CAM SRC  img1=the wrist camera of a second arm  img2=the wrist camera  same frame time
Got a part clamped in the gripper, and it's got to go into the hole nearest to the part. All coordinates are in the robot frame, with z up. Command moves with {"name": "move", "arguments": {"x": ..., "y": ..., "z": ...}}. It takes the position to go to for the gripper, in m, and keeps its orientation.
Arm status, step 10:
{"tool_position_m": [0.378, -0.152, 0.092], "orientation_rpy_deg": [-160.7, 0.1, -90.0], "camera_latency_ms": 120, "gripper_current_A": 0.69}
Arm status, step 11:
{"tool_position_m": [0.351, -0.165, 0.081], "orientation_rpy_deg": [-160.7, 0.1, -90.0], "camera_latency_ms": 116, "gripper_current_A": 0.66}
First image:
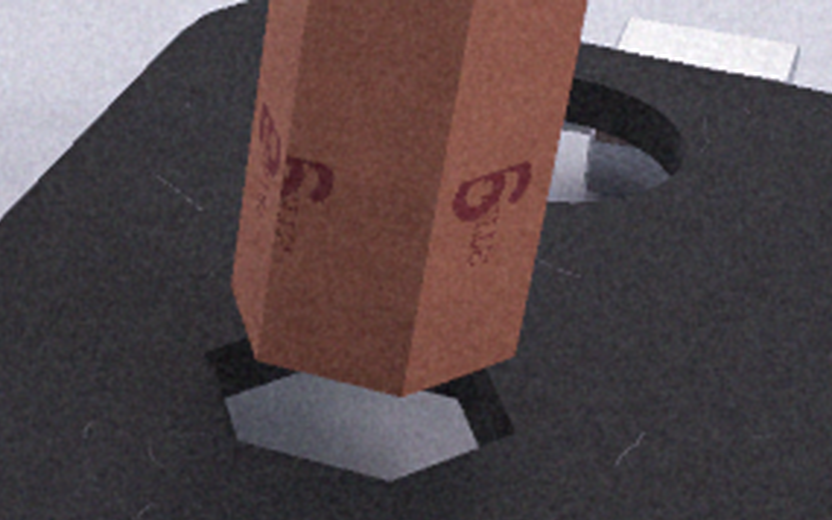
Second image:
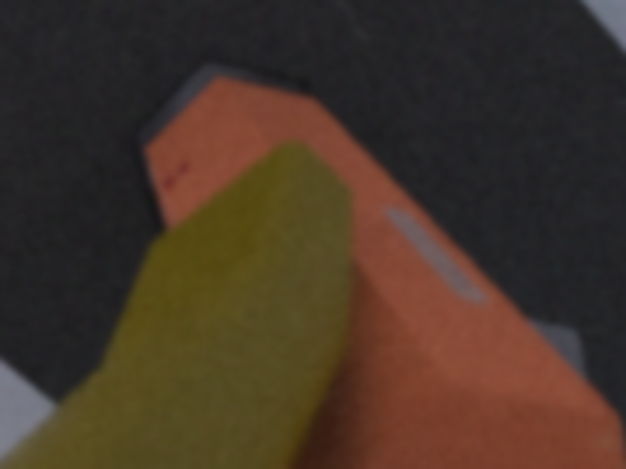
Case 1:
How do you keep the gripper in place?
{"name": "move", "arguments": {"x": 0.351, "y": -0.165, "z": 0.081}}
